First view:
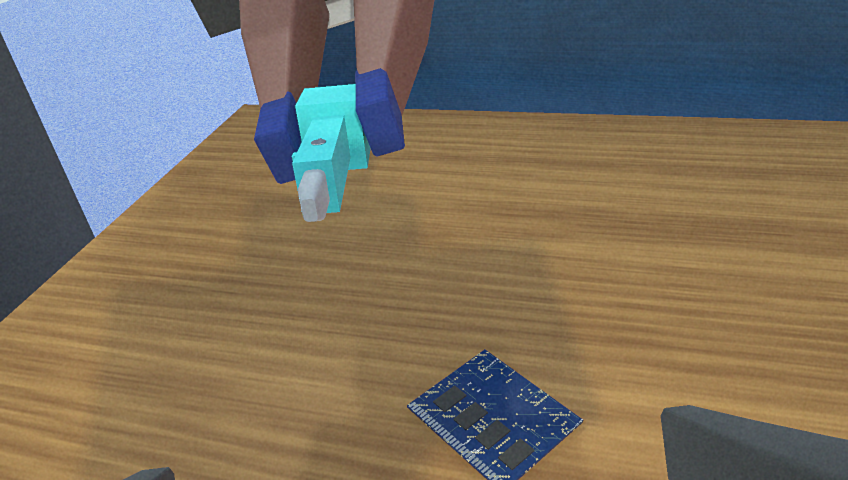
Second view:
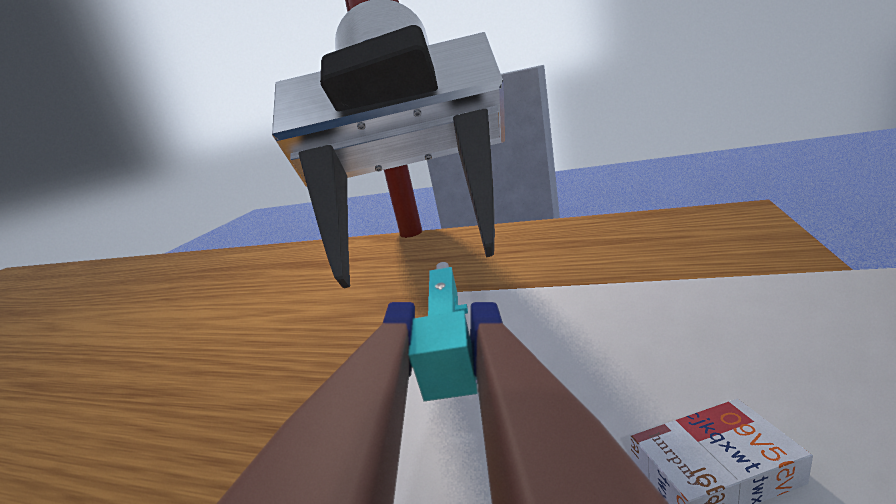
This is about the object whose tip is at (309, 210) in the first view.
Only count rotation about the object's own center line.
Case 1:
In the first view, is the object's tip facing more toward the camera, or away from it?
Toward
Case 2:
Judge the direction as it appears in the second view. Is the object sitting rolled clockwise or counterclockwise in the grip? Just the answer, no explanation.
Counterclockwise
